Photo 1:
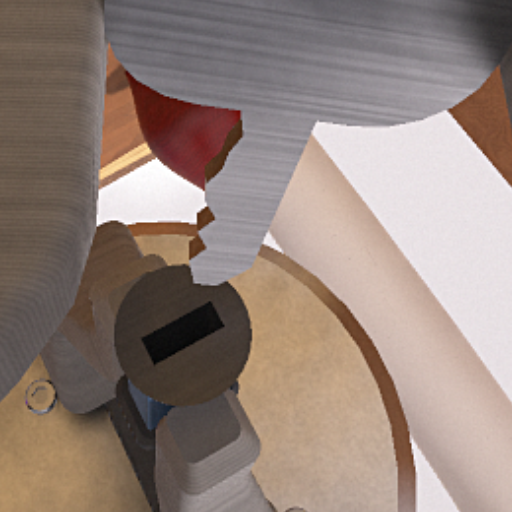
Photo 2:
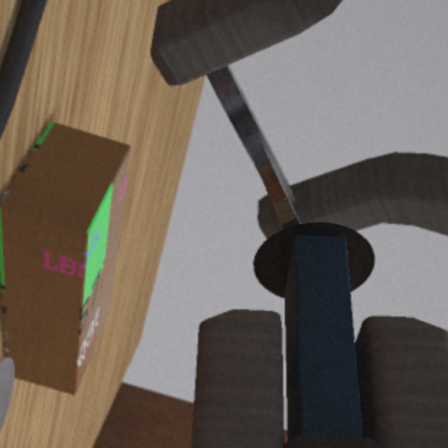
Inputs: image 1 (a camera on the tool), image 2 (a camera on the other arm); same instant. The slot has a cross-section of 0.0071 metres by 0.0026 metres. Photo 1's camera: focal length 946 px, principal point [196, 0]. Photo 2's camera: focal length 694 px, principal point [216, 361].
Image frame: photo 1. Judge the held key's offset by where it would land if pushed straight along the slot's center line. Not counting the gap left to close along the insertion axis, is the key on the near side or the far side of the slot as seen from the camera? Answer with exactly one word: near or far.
far
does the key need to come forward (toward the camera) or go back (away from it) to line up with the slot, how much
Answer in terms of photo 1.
forward, 2.9 mm
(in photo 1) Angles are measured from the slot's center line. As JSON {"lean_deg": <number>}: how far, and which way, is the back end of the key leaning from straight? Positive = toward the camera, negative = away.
{"lean_deg": -18}
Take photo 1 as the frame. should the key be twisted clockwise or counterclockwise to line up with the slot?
counterclockwise
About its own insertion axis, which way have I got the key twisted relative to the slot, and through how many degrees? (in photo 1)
Clockwise, through 29 degrees.
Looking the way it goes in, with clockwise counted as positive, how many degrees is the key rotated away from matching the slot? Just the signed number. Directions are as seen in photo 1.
+29
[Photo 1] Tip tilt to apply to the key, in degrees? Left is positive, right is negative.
-9°
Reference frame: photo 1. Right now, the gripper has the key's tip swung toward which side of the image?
Left
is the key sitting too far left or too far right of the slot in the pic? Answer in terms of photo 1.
too far right
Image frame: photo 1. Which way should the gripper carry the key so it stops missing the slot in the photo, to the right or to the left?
It should carry it to the left.
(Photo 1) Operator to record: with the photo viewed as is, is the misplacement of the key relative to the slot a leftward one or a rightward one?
Rightward
